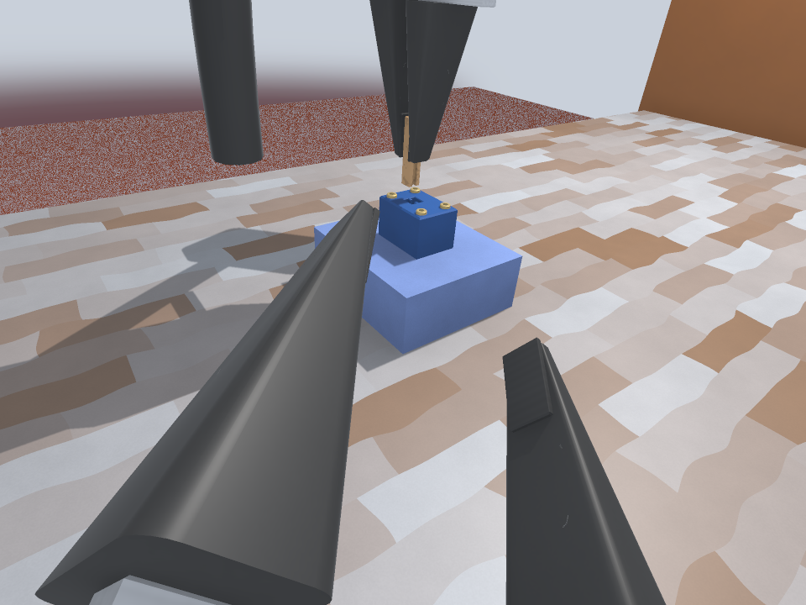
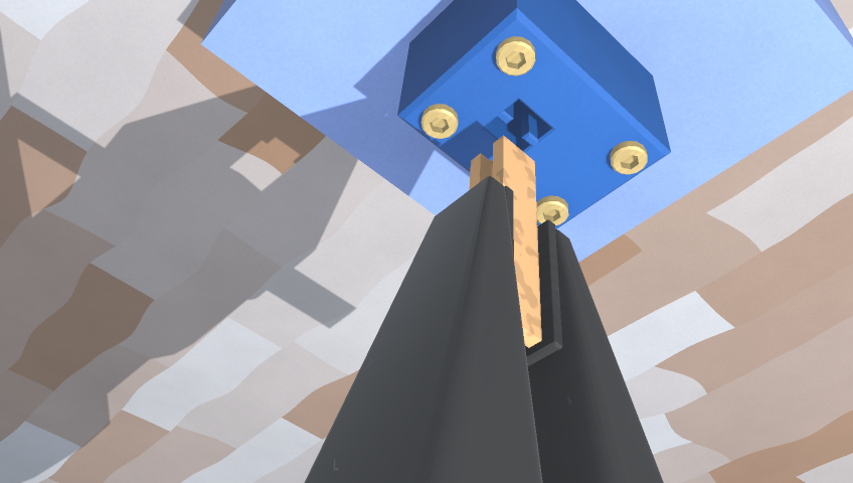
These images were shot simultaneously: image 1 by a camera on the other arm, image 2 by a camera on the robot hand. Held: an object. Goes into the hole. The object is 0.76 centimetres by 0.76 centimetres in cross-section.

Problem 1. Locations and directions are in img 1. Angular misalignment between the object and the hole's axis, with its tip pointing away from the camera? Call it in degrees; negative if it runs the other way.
0
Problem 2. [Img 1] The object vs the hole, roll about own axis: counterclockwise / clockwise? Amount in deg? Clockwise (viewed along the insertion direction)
0 degrees
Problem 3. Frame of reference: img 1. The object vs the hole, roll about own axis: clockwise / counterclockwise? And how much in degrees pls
0 degrees
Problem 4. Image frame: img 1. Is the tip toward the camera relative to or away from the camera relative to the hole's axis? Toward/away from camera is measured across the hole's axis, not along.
away
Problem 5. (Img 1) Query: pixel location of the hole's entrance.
(413, 200)
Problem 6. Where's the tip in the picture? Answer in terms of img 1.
(410, 184)
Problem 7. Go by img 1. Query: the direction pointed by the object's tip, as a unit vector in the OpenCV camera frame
[-0.05, 0.83, 0.55]
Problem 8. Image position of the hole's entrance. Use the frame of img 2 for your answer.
(517, 129)
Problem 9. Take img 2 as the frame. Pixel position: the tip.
(502, 161)
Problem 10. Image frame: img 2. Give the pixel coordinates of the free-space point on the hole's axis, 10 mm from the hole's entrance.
(518, 164)
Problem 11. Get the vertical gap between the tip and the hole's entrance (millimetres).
9.9
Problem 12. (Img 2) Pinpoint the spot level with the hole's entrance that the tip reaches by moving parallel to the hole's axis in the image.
(502, 126)
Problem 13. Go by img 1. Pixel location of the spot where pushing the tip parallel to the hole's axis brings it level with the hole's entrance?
(409, 199)
